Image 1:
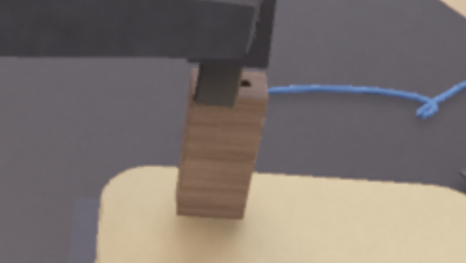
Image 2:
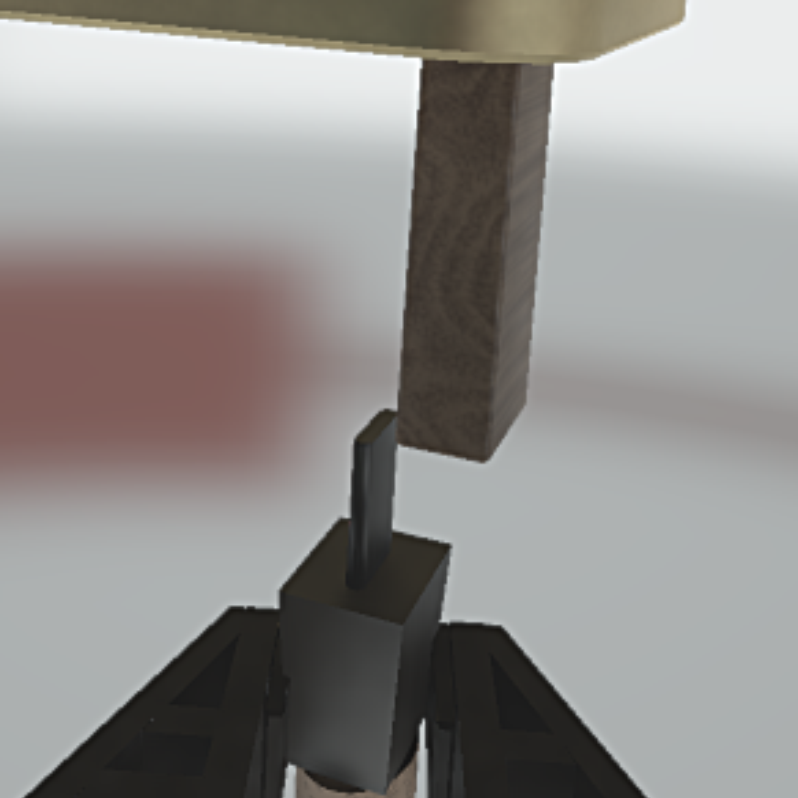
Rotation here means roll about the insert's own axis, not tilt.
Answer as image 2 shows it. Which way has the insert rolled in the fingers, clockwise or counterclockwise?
Clockwise
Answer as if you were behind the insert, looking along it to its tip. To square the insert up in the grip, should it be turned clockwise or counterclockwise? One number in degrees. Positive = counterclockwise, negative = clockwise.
-19
